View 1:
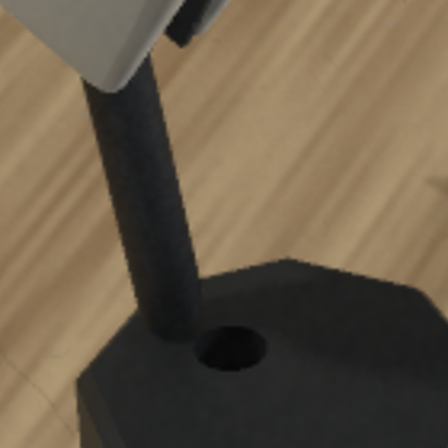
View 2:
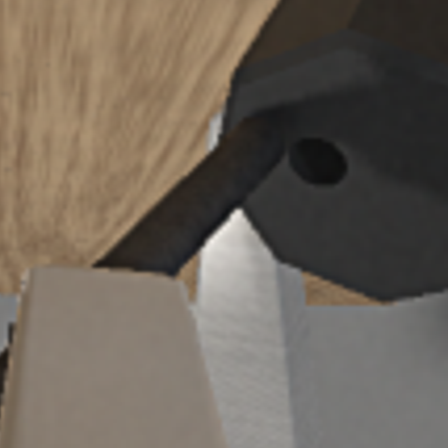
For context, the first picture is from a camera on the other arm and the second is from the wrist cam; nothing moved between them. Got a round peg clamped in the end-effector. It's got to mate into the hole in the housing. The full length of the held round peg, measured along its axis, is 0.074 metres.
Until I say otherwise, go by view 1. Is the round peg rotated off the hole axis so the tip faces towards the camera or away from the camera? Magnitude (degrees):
5 degrees towards
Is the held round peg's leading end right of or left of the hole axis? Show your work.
Tip at (172, 310), hole at (230, 347)
Gap along the axis ≈ 1.6 mm
Pushed straight in, it lands at (173, 324)
Its miss has a component of 56.4 px left
Scale that way ≈ 10.78 px/mm
Offset = 56.4 / 10.78 = 5.2 mm
Answer: left
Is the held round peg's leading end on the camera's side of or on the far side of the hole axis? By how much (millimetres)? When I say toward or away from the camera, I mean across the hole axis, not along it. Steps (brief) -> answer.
View 1: tip at (172, 310), hole at (230, 347)
View 2: tip at (260, 141), hole at (317, 162)
Let g be the gap along the axis, d the offset away from view 1's camera, and s the offset to the right in view 1
s ≈ -5.2 mm
In view 1 it looks 3.7 mm out along the axis: 0.79 g + 0.61 d + 0.02 s = 3.7
In view 2 it looks 0.6 mm out along the axis: 0.67 g - 0.62 d - 0.4 s = 0.6
Solving: g = 1.6 mm, d = 4.1 mm
Answer: 4.1 mm to the far side
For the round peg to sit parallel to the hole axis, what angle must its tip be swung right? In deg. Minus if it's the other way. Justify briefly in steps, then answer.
Tip at (172, 310)
20 mm back along its center line: (127, 117)
If it were straight, that would be at (163, 122)
The difference has a component of 36.4 px left
At about 11.54 px/mm, that's 36.4 / 11.54 = 3.2 mm
Its rear end leans asin(3.2 / 20) = 9° that way, so its tip points right
Answer: -9
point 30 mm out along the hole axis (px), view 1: (223, 53)
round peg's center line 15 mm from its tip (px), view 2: (183, 220)
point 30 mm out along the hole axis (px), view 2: (214, 367)
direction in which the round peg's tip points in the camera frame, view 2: [0.60, -0.47, 0.65]
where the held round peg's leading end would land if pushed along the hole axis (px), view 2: (265, 132)
